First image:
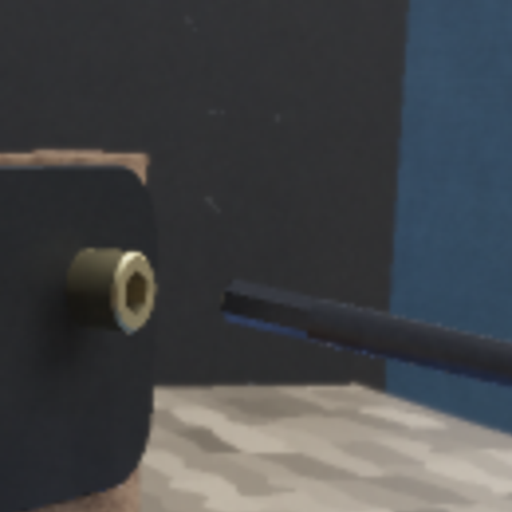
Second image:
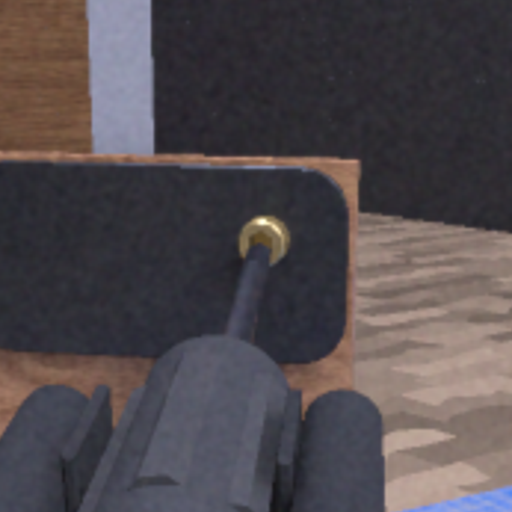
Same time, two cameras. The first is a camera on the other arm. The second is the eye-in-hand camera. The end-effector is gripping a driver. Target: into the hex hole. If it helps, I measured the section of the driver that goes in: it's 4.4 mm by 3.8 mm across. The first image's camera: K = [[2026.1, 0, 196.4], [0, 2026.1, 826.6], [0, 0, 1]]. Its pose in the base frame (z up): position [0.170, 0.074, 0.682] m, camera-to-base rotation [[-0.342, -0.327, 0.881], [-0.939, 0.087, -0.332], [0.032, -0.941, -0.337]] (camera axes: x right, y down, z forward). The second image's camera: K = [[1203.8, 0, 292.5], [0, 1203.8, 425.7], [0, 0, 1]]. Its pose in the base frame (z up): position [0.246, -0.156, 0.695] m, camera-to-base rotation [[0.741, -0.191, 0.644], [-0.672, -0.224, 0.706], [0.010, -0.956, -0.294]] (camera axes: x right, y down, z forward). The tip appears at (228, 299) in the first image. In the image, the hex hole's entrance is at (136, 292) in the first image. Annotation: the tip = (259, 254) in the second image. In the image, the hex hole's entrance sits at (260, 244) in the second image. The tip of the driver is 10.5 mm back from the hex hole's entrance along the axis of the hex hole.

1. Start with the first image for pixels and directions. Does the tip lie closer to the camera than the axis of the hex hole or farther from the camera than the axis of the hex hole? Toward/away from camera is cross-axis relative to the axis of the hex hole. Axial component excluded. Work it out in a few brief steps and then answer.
The first image: tip at (228, 299), hex hole at (136, 292)
The second image: tip at (259, 254), hex hole at (260, 244)
Let g be the gap along the axis, d the offset away from the first image's camera, and s the offset downward in the first image
s ≈ -0.1 mm
In the first image it looks 9.8 mm out along the axis: 0.85 g + 0.53 d = 9.8
In the second image it looks 1.2 mm out along the axis: 0.22 g - 0.66 d + 0.72 s = 1.2
Solving: g = 10.5 mm, d = 1.6 mm
Answer: farther

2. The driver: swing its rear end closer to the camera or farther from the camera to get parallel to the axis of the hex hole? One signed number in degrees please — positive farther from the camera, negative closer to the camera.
-6

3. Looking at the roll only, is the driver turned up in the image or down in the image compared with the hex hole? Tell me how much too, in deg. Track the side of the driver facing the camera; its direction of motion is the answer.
Unclear from this view: probably between 18 degrees up and 10 degrees down. I'd look again from closer, or from another side.

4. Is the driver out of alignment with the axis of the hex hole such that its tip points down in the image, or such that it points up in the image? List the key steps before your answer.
Tip at (228, 299)
30 mm back along its center line: (496, 362)
If it were straight, that would be at (493, 322)
The difference has a component of 39.5 px down in the image
At about 10.39 px/mm, that's 39.5 / 10.39 = 3.8 mm
Its rear end leans asin(3.8 / 30) = 7° that way, so its tip points up in the image
Answer: up

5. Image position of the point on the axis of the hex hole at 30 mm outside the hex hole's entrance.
(390, 314)

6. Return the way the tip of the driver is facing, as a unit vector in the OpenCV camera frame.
[-0.89, -0.30, 0.34]

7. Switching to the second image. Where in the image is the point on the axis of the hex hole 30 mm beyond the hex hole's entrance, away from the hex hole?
(226, 274)

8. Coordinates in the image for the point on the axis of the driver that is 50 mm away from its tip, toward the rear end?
(228, 368)

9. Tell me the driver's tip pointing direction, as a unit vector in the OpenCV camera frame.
[0.06, -0.42, 0.91]

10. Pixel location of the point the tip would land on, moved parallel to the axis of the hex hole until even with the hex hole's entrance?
(269, 245)

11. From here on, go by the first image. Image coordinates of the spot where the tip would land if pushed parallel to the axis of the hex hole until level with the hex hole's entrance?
(144, 292)
